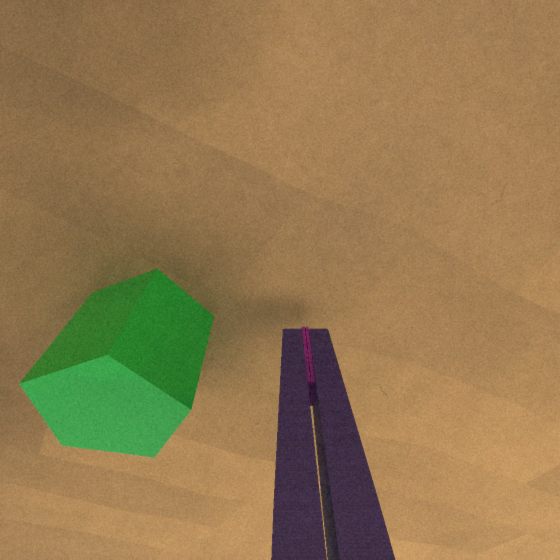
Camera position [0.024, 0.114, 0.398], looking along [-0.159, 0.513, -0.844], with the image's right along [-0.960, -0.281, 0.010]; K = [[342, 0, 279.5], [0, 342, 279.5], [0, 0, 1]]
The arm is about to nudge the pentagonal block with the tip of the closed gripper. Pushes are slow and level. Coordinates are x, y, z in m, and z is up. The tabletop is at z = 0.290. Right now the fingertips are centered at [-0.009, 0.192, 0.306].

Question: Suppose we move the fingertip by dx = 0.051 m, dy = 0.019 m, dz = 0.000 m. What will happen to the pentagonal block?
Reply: It slides along with almost no turn.
